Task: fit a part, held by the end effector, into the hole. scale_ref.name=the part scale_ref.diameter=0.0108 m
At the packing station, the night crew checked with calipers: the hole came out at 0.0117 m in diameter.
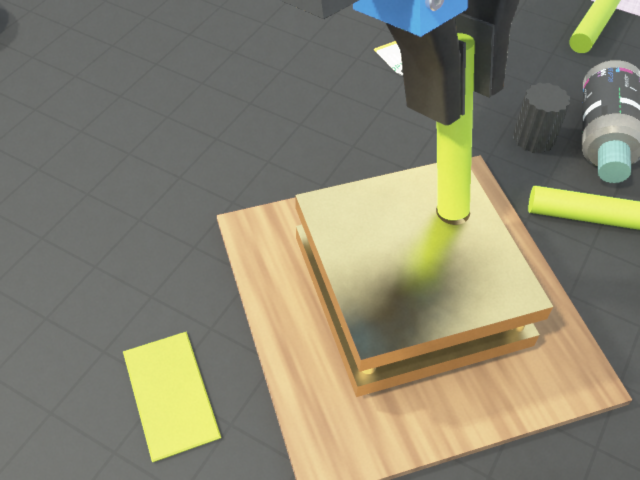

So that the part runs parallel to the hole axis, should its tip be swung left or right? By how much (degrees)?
10° left

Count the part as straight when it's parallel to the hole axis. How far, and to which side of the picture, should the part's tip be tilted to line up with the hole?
10° to the left

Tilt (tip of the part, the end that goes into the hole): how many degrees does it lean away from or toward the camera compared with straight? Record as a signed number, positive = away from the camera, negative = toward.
-6°

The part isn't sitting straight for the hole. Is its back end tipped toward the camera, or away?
Away

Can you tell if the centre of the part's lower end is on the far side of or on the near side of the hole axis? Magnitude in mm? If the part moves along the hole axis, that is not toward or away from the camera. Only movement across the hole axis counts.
0.1 mm to the far side
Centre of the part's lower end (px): (453, 209)
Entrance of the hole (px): (453, 211)
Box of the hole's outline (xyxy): [436, 198, 470, 224]
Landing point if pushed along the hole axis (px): (453, 211)
